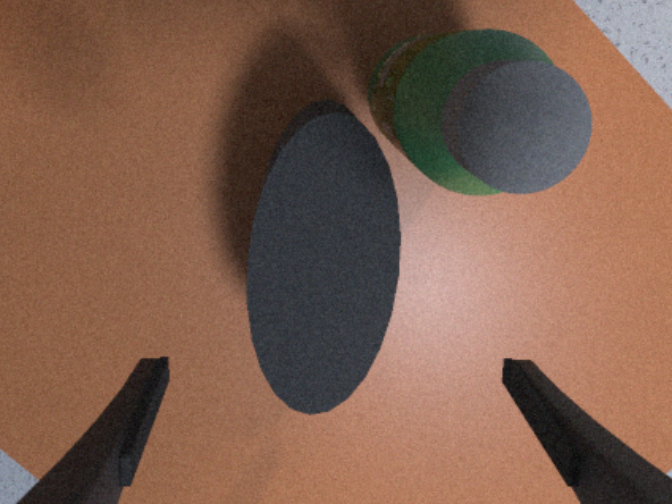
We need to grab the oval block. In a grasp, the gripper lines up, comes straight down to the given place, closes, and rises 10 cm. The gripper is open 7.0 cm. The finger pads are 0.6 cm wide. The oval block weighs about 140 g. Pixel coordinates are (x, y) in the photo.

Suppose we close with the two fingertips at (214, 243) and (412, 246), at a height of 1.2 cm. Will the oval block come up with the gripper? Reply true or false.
true
